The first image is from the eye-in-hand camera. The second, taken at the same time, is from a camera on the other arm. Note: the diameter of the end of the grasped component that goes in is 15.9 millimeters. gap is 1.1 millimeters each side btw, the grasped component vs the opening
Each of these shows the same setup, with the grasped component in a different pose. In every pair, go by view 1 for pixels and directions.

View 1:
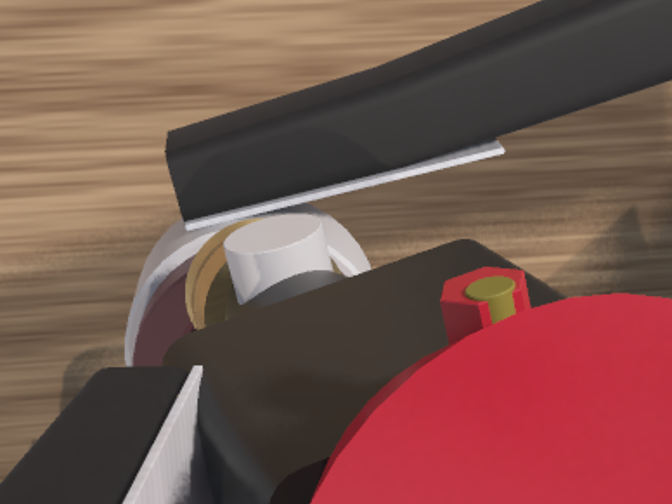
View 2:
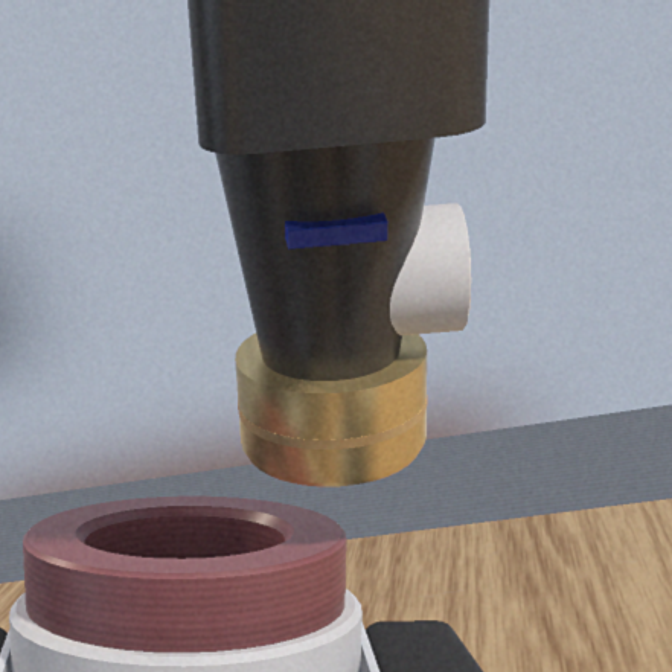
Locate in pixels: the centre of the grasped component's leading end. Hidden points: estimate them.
(253, 285)

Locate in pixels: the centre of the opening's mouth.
(256, 371)

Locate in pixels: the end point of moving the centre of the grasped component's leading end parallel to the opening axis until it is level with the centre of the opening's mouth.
(253, 264)

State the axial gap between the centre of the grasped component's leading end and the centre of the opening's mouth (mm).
8.3

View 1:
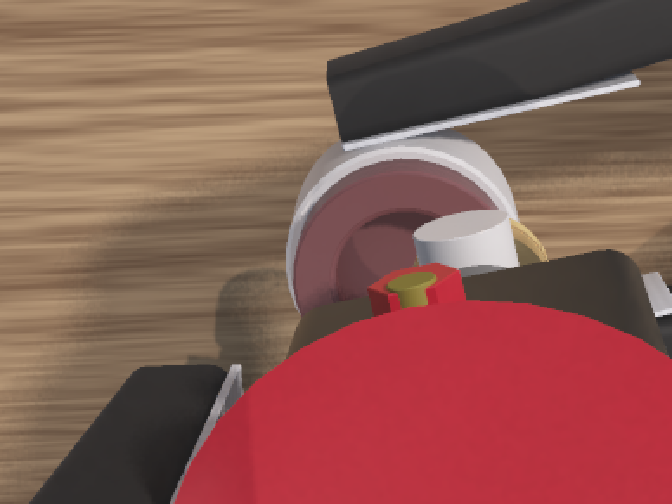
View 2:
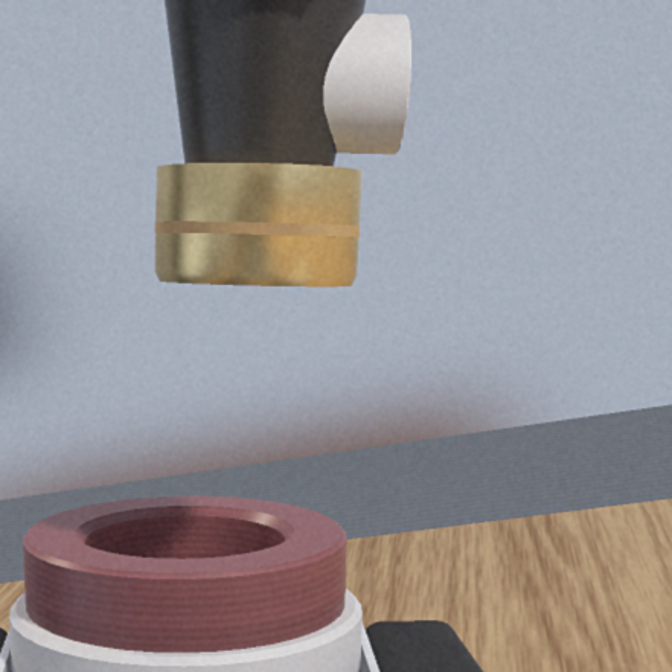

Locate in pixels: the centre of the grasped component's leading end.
(481, 277)

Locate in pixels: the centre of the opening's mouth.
(405, 280)

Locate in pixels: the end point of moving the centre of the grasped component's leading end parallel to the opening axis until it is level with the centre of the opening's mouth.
(474, 221)

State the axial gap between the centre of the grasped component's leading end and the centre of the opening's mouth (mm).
22.6

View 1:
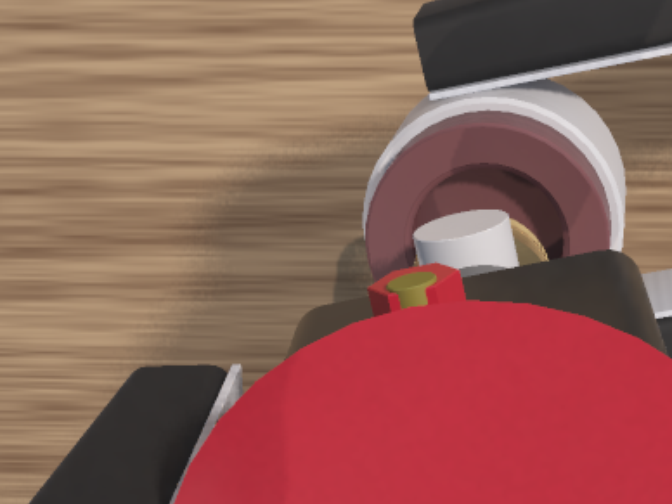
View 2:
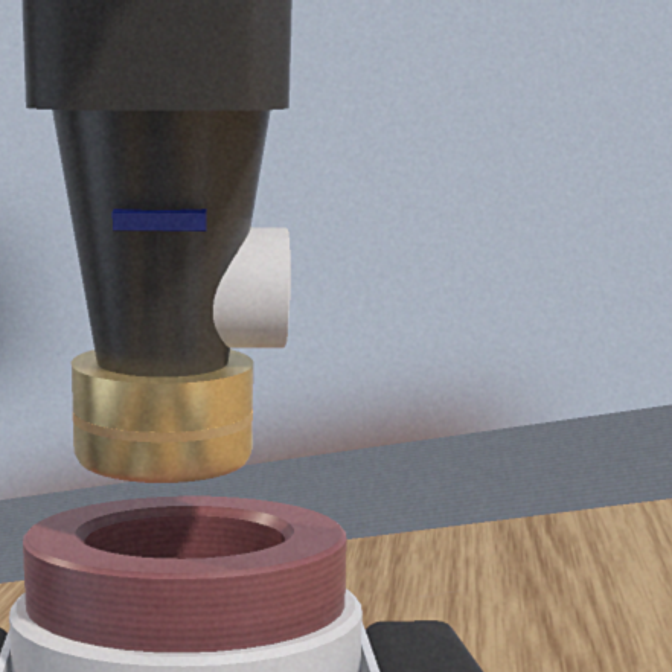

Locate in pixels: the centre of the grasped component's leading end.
(481, 277)

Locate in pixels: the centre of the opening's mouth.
(486, 244)

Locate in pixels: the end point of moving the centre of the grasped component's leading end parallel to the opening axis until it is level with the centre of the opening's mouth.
(487, 259)

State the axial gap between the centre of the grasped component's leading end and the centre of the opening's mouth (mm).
6.7
